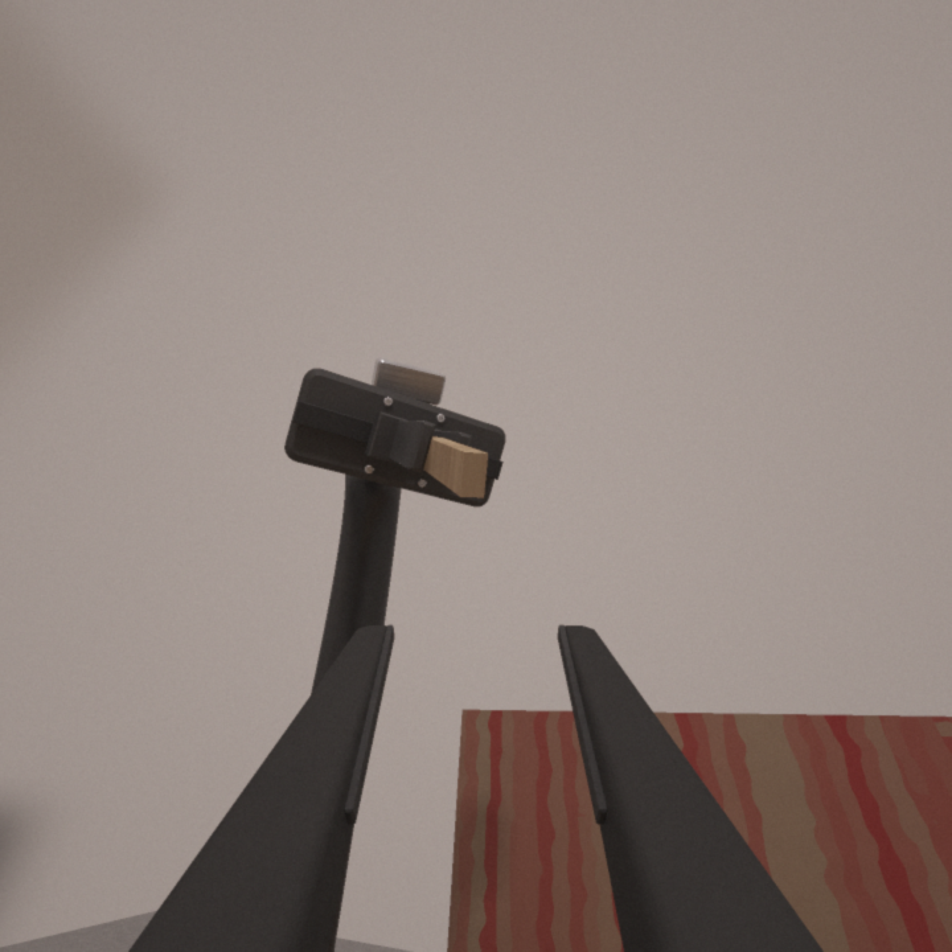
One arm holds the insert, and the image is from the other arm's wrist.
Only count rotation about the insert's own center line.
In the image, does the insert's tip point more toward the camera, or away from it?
Toward
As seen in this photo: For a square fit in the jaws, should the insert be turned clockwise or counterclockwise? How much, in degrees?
Clockwise, 12°
